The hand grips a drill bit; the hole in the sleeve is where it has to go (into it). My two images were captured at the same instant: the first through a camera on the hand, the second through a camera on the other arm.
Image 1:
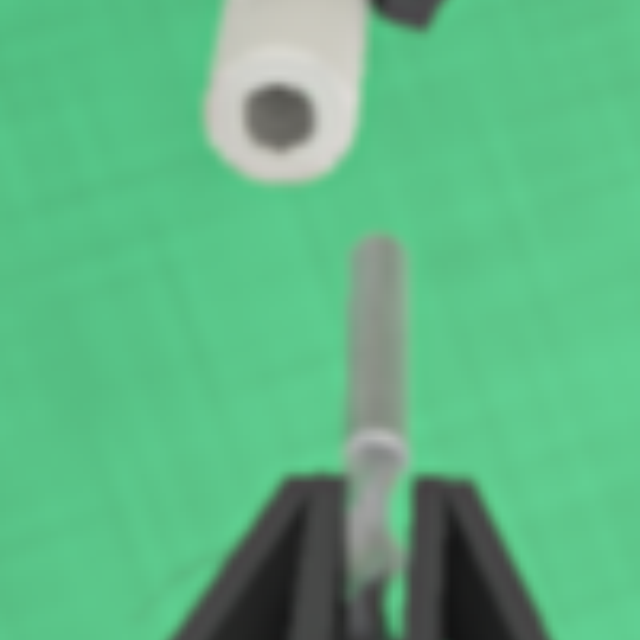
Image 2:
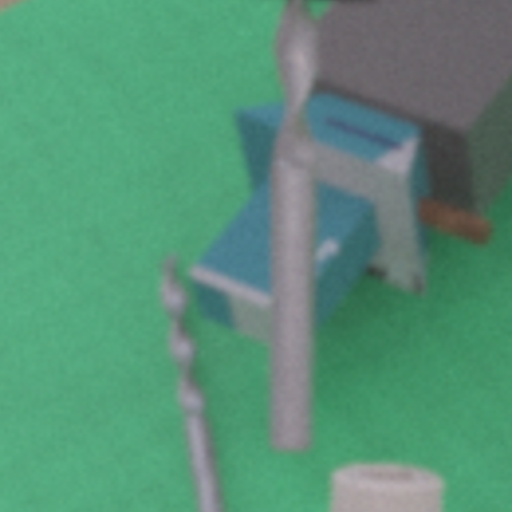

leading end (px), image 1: [378, 257]
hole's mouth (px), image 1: [279, 119]
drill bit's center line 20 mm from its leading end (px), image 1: [375, 425]
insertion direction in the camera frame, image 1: [-0.01, -0.49, 0.87]
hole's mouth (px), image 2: [388, 474]
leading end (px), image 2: [290, 449]
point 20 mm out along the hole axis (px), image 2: [404, 228]
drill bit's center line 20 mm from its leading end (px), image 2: [294, 210]
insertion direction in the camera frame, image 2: [-0.07, 0.97, 0.23]
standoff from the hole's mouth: 0.2 mm
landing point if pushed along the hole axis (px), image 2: [290, 452]
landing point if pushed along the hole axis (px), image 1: [379, 256]

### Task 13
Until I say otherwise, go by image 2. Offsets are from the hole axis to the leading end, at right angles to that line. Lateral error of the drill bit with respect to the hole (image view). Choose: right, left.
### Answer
Left

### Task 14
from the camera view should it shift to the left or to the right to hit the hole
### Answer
to the right

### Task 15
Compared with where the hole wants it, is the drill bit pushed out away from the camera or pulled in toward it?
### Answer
Pushed out

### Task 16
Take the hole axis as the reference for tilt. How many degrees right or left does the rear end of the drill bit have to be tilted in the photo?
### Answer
2° right.

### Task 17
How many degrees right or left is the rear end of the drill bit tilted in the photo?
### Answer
2° left.

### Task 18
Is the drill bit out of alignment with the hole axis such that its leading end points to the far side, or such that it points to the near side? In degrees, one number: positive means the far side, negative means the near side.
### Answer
1

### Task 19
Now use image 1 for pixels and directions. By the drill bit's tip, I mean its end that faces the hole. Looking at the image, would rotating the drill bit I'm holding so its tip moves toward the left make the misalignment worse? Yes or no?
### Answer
Yes
